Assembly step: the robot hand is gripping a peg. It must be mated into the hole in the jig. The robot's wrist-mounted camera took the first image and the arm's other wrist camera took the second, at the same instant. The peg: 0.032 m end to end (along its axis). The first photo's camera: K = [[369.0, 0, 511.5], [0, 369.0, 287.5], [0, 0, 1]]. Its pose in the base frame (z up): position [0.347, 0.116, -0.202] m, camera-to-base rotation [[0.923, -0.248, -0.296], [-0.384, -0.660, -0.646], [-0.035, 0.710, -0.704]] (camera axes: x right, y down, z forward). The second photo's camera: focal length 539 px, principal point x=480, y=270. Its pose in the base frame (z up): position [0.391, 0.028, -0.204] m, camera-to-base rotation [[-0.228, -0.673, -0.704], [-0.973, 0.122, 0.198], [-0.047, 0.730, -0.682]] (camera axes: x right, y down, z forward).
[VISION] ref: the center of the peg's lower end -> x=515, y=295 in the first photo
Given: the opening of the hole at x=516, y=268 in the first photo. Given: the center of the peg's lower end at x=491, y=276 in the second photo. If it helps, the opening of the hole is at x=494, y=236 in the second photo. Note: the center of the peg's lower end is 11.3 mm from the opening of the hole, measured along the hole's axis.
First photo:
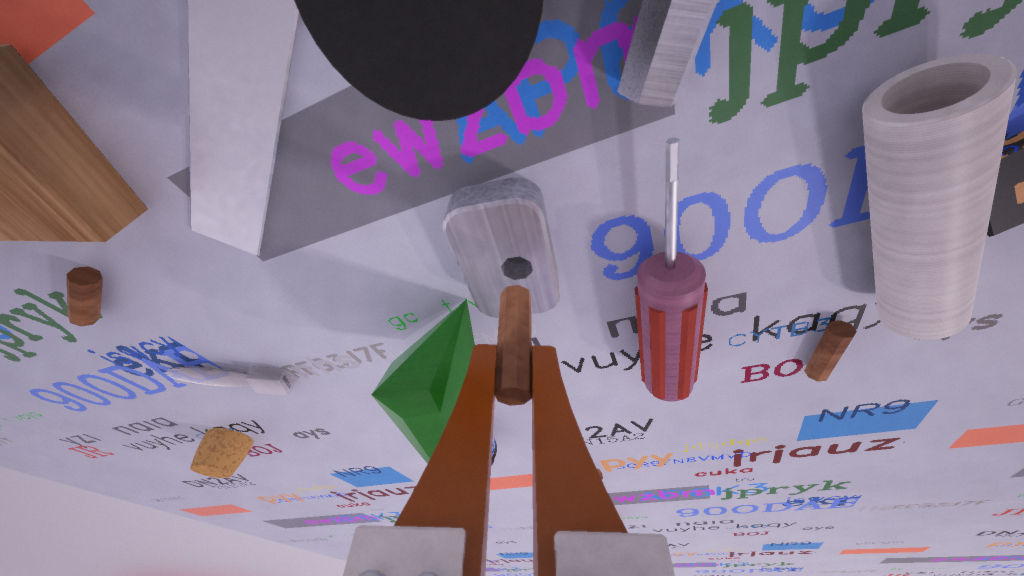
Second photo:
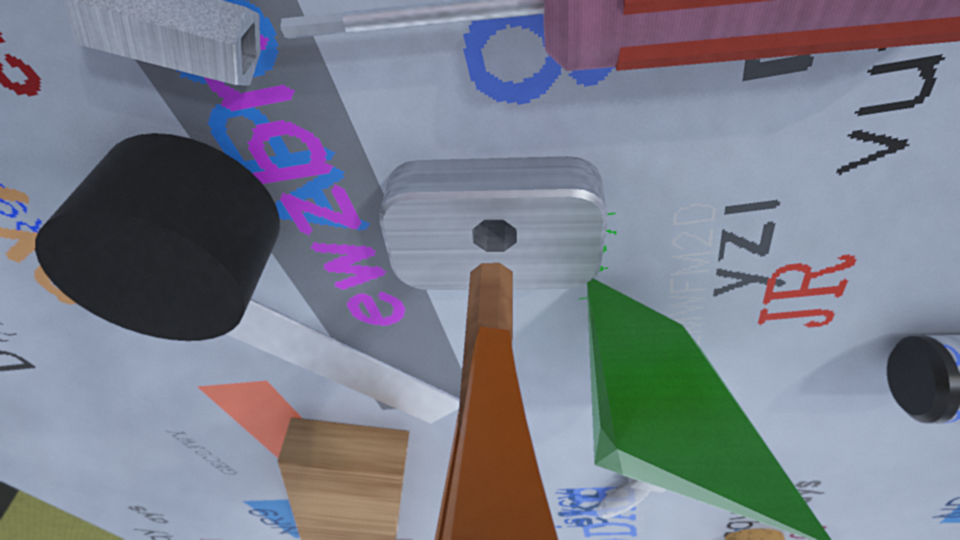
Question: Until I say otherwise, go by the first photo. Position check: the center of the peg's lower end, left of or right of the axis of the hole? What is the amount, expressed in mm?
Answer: 0.0 mm

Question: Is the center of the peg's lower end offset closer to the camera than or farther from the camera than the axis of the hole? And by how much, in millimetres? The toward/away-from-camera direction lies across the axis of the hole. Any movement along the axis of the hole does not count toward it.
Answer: 0.2 mm closer
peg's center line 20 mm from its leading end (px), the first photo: x=514, y=353
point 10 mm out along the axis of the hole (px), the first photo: x=516, y=292
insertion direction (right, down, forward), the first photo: [0.04, -0.71, 0.70]
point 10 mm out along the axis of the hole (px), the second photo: x=493, y=271
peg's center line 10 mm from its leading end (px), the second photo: x=490, y=317
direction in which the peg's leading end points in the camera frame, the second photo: [0.05, -0.72, 0.69]
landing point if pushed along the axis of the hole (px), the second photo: x=493, y=236
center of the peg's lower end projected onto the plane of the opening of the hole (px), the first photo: x=516, y=268
